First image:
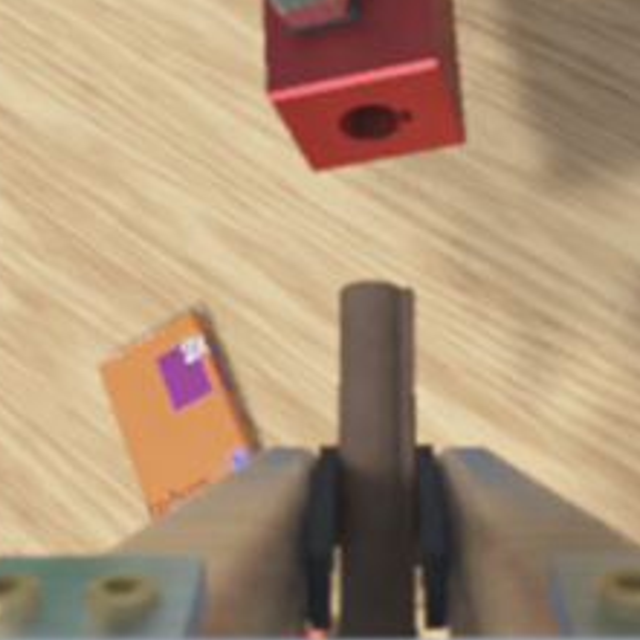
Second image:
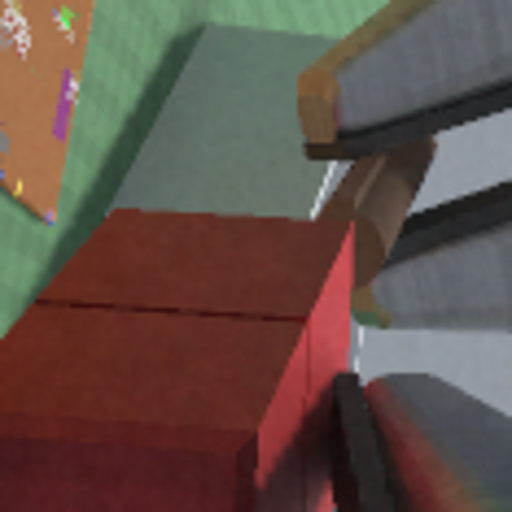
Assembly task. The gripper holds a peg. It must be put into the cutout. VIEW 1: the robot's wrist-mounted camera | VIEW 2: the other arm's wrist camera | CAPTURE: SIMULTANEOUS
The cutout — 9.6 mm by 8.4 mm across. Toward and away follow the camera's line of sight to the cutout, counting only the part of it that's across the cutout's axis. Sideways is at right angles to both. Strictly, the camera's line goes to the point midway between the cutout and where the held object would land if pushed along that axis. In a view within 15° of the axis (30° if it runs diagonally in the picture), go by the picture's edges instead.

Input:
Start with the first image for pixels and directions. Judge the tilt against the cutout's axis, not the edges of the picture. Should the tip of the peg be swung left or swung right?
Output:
It should be swung left.
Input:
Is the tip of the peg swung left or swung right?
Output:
It's swung right.
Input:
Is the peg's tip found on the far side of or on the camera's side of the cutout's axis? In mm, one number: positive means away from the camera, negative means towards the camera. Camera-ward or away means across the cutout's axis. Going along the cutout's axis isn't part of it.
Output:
-5
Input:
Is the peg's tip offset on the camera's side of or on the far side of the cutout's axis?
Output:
camera's side
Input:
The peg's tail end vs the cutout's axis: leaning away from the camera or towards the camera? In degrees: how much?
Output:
0°
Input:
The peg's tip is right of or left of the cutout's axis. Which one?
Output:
left
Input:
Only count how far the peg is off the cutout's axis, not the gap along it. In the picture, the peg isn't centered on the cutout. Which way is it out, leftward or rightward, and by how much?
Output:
Leftward, 1 mm
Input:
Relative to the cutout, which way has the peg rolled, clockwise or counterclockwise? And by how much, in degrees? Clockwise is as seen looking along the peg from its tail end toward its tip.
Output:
2° clockwise
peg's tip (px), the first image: (371, 293)
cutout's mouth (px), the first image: (370, 123)
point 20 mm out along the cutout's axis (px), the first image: (379, 262)
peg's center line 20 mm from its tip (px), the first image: (371, 453)
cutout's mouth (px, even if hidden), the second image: (231, 341)
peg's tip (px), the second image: (342, 251)
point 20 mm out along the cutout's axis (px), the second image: (271, 269)
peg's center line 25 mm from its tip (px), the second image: (374, 196)
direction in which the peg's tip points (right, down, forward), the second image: [-0.21, 0.31, -0.93]
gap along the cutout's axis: 27 mm
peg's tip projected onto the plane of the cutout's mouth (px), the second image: (300, 345)
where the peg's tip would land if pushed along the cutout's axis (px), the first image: (358, 99)
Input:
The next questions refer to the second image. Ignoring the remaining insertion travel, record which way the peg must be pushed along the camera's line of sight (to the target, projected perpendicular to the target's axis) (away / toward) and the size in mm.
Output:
Away, 2 mm
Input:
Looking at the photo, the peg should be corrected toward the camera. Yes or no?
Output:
No
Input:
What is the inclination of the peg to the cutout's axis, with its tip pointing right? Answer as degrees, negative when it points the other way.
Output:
-2
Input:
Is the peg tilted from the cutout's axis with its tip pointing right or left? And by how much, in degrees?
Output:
2° left
